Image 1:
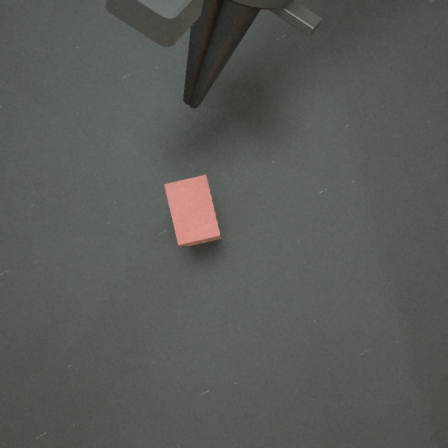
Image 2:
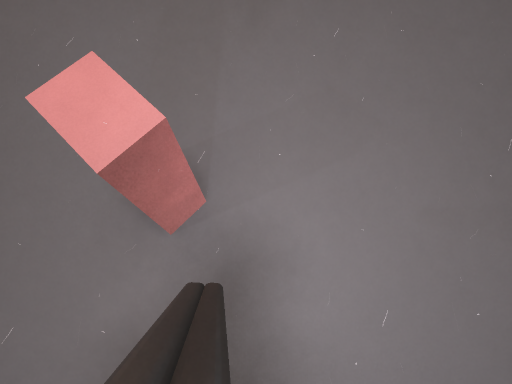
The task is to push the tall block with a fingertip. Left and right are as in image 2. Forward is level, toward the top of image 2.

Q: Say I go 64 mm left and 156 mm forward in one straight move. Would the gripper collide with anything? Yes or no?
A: Yes
